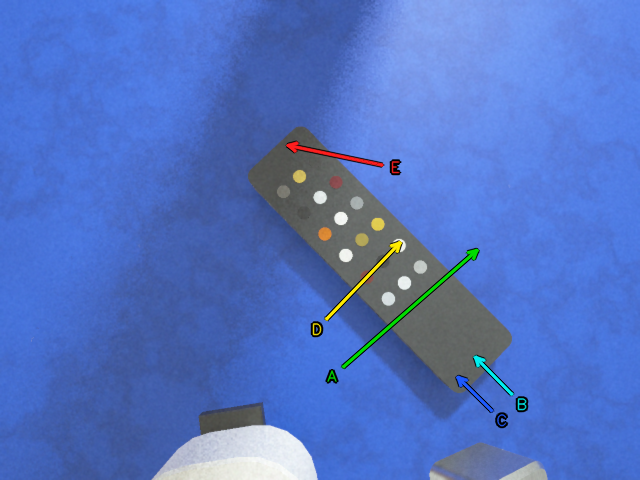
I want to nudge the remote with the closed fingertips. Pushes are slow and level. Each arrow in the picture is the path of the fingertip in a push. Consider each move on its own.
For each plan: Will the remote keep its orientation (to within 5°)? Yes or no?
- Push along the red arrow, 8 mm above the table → No
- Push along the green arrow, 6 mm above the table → No
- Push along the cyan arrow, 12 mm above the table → Yes
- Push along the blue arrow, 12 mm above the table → Yes
